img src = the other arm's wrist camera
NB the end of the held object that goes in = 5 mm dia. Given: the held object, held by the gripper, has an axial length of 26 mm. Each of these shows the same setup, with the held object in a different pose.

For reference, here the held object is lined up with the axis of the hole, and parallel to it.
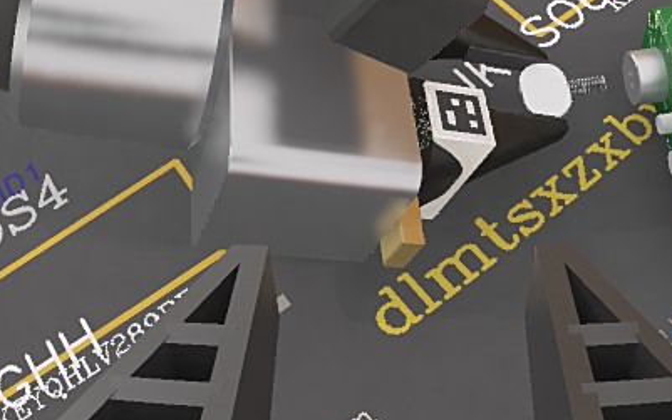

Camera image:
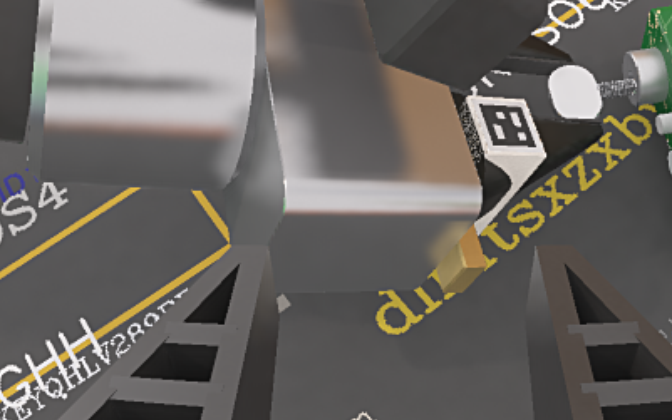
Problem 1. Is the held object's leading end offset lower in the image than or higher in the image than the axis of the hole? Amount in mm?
Lower, 2 mm

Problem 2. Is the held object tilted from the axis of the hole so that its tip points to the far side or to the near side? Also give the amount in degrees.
0 deg

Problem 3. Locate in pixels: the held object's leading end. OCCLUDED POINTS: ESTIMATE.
[633, 86]

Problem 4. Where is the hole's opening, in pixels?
[631, 79]

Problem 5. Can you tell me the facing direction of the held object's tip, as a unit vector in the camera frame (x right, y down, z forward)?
[0.99, -0.14, 0.03]

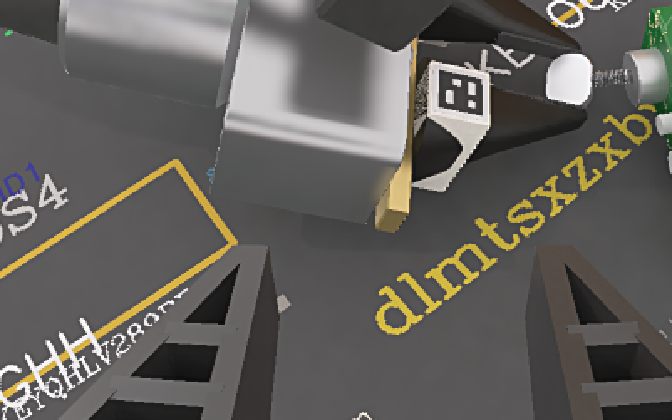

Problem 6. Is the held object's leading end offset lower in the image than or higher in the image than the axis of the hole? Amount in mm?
Higher, 1 mm

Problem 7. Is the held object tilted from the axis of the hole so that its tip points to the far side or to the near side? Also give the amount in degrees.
Near side, 25 deg

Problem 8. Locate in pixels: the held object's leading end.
[628, 76]

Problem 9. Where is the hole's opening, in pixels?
[631, 79]

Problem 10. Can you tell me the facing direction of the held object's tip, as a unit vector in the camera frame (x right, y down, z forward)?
[0.91, -0.11, -0.40]

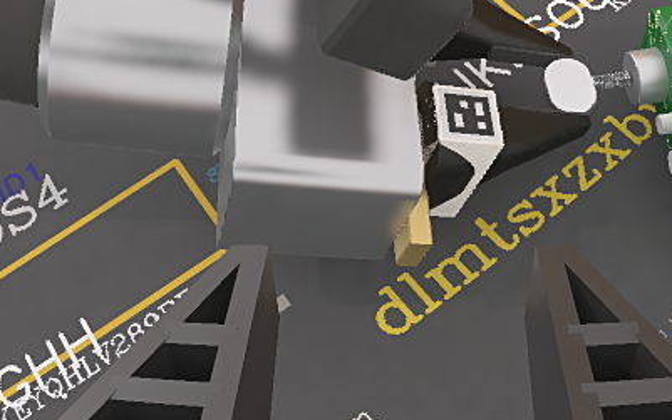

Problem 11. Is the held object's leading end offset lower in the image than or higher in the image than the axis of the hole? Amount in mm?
0 mm

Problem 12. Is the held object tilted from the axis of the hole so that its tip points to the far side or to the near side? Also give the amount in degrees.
0 deg

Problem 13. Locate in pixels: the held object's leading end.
[627, 79]

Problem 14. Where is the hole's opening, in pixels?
[631, 79]

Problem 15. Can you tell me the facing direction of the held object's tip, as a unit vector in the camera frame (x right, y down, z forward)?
[0.99, -0.14, 0.03]

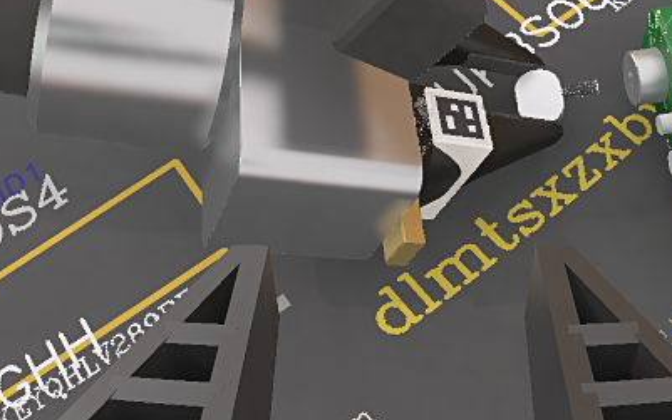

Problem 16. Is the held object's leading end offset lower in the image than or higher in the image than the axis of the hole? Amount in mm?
Lower, 1 mm

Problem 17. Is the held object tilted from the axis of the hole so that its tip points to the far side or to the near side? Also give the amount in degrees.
Near side, 10 deg

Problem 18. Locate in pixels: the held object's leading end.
[597, 86]

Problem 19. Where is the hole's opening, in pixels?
[631, 79]

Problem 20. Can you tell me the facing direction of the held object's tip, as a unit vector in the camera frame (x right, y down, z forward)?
[0.97, -0.20, -0.15]
